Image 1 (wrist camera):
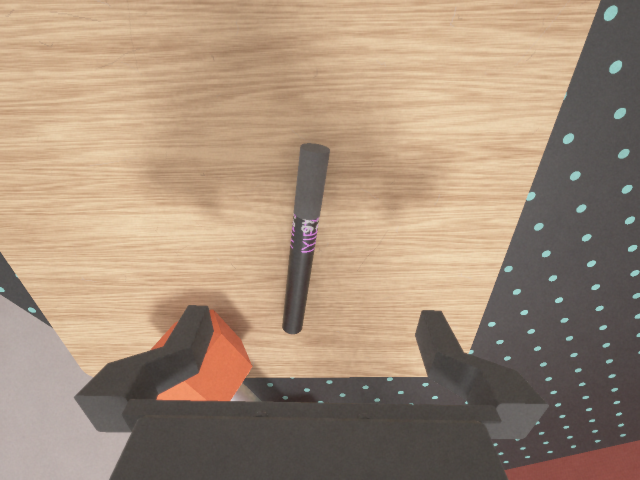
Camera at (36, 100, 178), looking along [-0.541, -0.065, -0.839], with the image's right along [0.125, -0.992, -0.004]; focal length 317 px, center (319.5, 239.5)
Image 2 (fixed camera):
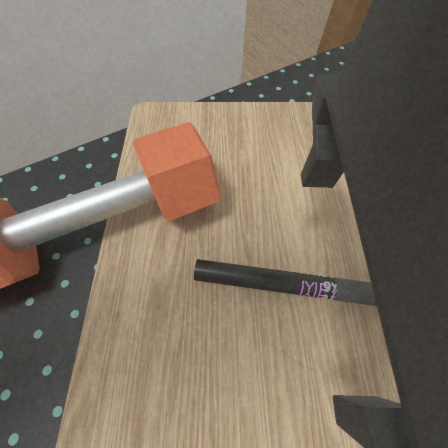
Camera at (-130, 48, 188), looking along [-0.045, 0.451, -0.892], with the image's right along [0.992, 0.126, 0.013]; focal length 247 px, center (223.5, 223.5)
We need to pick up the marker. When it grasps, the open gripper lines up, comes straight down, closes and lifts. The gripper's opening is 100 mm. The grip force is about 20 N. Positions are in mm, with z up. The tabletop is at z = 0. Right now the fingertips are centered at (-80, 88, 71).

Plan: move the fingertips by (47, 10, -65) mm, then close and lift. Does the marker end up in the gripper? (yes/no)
yes

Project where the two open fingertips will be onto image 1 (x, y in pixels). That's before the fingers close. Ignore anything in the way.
(221, 175) and (395, 179)

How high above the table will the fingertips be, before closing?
6 mm

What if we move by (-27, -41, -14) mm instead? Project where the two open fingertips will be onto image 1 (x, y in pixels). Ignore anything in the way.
(293, 340) and (467, 343)

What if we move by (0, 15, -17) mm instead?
(191, 291) and (381, 295)
